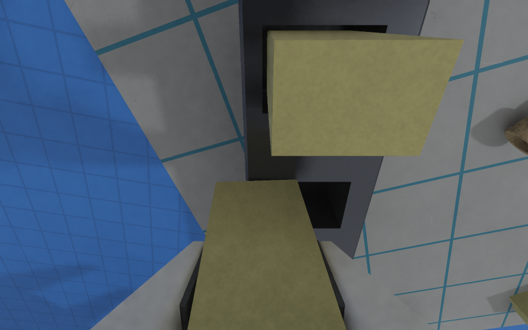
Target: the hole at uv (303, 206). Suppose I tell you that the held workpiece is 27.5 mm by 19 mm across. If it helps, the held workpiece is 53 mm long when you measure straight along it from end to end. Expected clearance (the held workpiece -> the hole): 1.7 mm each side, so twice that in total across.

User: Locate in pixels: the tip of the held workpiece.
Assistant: (256, 202)
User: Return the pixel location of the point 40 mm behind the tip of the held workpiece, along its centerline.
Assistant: (264, 319)
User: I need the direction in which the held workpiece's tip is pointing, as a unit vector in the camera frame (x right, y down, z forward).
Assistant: [-0.06, -0.51, 0.86]
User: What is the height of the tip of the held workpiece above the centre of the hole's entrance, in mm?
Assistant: 1.0 mm
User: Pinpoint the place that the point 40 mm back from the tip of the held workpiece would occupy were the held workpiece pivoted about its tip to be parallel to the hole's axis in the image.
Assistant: (253, 320)
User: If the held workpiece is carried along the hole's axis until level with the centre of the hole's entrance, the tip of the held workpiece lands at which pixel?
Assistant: (257, 200)
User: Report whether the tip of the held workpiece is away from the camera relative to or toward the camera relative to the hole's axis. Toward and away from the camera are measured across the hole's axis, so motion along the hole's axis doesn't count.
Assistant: Toward
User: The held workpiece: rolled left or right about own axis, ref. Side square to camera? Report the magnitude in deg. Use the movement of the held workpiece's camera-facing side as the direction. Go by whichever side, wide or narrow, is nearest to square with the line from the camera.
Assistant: Right, 2°
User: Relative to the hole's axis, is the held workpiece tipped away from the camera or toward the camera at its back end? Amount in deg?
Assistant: 0°
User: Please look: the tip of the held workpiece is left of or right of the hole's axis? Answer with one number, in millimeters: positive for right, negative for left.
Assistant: -16.8
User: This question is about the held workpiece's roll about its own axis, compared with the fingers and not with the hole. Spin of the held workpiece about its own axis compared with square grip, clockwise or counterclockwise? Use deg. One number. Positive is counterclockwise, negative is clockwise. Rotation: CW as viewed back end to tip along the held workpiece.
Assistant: 0
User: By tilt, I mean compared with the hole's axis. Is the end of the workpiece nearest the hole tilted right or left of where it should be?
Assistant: left
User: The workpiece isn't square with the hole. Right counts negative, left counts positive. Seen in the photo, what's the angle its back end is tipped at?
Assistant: -3°
